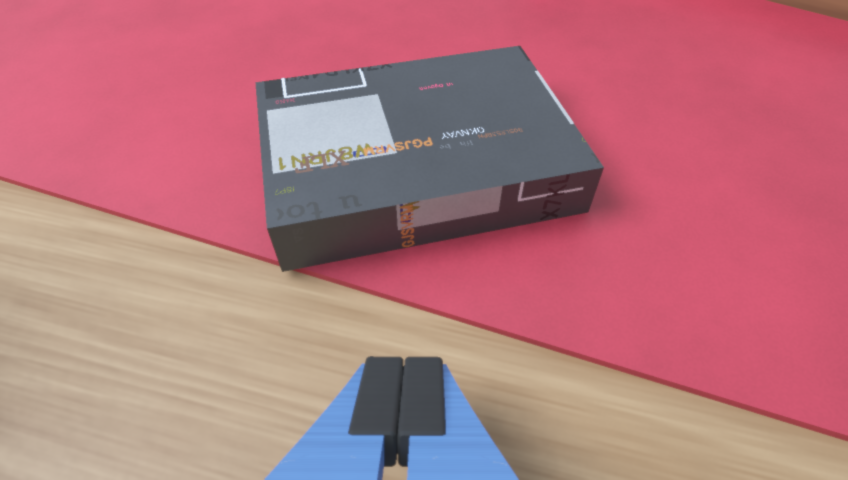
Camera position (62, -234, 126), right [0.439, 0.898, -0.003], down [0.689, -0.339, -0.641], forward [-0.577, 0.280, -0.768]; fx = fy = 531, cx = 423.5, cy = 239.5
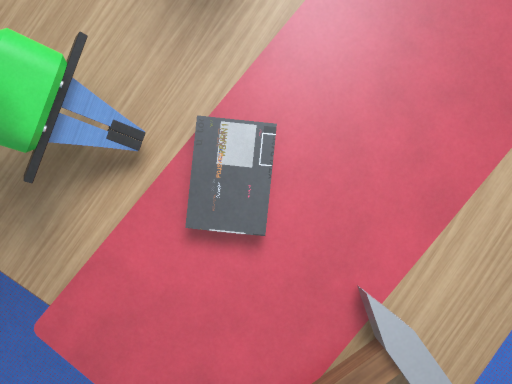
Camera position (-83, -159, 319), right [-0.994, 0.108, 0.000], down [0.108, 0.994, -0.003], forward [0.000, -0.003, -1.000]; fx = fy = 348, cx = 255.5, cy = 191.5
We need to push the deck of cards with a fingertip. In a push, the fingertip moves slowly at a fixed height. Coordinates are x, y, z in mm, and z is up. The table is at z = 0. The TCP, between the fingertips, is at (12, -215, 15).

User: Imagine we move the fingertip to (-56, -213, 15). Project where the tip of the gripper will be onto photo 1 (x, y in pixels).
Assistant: (315, 179)

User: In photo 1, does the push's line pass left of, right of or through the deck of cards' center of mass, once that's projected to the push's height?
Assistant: Left of it

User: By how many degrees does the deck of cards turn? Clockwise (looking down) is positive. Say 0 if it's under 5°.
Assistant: 18
